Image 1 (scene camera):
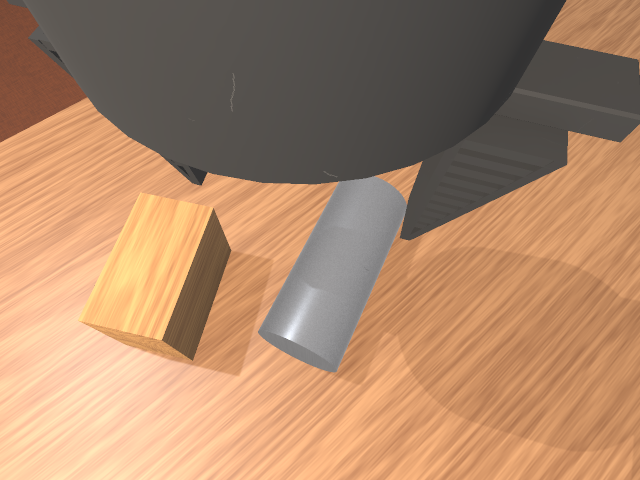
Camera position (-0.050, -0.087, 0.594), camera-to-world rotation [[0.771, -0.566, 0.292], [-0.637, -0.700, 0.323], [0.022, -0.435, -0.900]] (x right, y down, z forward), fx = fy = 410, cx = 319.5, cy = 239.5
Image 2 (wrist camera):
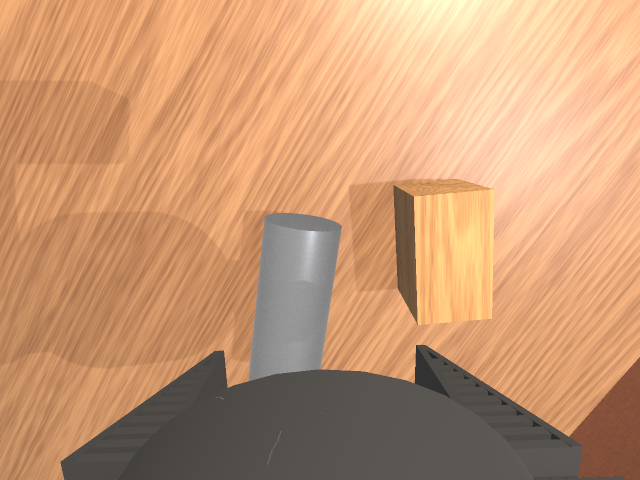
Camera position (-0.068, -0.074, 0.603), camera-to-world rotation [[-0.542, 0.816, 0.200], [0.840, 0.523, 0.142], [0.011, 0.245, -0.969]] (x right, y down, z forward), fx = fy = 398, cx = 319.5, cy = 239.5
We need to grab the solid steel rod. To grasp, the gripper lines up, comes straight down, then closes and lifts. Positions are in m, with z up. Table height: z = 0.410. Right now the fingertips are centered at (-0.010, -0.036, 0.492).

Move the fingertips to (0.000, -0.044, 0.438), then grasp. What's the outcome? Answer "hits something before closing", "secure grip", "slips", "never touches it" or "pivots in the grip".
slips

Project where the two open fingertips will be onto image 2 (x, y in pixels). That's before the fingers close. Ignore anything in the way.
(225, 310) and (356, 307)

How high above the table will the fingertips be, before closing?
0.028 m

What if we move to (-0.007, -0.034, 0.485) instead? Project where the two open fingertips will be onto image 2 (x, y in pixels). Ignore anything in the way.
(229, 368) and (406, 363)
